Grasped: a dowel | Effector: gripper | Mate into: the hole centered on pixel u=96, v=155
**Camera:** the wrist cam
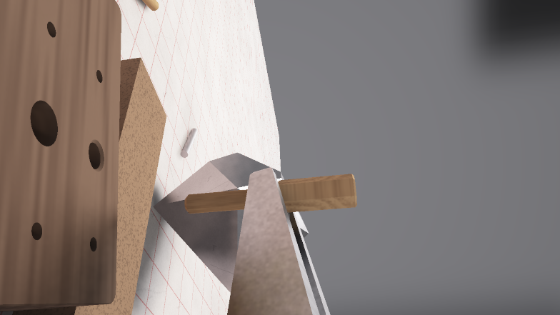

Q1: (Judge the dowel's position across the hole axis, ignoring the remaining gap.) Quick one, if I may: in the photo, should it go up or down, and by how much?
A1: Up, 15.6 mm
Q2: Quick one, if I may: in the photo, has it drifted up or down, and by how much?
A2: Down, 15.6 mm
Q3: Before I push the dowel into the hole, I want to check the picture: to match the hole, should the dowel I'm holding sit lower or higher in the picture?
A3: higher
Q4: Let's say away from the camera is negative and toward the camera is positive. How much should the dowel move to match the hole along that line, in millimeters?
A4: +22.4 mm
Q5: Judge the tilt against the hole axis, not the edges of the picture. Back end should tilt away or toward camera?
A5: away
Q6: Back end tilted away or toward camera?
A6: toward
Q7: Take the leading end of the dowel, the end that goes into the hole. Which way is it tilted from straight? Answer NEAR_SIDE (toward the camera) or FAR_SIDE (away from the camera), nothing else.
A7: FAR_SIDE
